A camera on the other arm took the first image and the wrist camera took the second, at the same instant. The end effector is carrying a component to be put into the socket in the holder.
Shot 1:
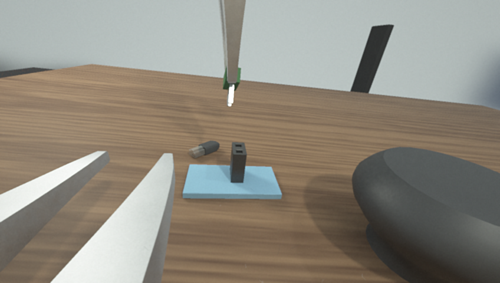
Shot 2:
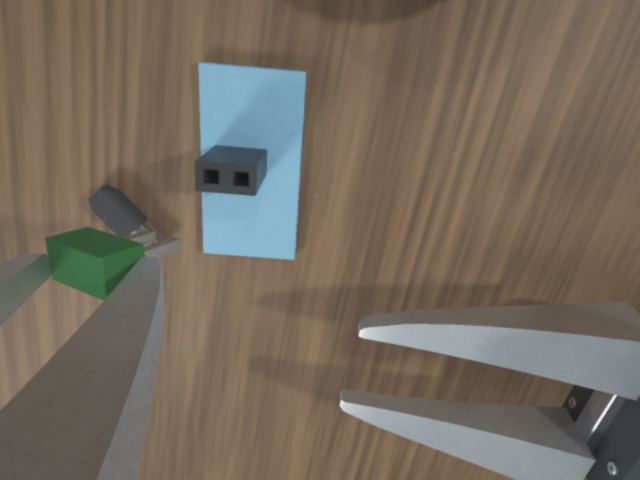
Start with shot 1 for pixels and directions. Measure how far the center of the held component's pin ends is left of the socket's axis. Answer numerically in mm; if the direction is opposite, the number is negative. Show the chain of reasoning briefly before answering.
Tip at [229, 104], socket at [239, 148]
Gap along the axis ≈ 38.4 mm
Pushed straight in, it lands at [226, 141]
Its miss has a component of 12.7 px left
Scale that way ≈ 1.02 px/mm
Offset = 12.7 / 1.02 = 12.5 mm
So: +12.5
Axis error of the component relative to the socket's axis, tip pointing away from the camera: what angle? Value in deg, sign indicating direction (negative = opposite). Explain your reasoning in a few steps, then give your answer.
If it were straight, the component would be seen about 74° from end-on
It's seen about 104° from end-on
Its tail end leans 104 - 74 = 30° away from the camera, so its tip points towards the camera
So: -30
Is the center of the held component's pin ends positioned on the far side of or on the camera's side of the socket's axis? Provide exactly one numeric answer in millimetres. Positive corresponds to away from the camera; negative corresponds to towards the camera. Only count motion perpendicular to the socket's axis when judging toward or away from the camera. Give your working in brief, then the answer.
Shot 1: tip at [229, 104], socket at [239, 148]
Shot 2: tip at [164, 239], socket at [225, 178]
Let g be the gap along the axis, d the offset away from shot 1's camera, and s the offset to the right in shot 1
s ≈ -12.4 mm
In shot 1 it looks 38.8 mm out along the axis: 0.88 g + 0.47 d + 0.02 s = 38.8
In shot 2 it looks -2.9 mm across the axis (right is positive): -0.85 d - 0.52 s = -2.9
Solving: g = 38.5 mm, d = 11.0 mm
So: +11.0
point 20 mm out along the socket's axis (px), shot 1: [241, 128]
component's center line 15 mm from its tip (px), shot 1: [230, 88]
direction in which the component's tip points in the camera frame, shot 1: [-0.07, 1.00, -0.05]
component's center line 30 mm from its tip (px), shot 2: [77, 268]
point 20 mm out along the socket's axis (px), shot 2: [214, 193]
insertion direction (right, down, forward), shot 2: [0.00, -0.38, 0.92]
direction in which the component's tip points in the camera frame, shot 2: [0.49, -0.27, 0.83]
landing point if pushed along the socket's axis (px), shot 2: [196, 203]
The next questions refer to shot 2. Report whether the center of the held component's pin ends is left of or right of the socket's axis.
left
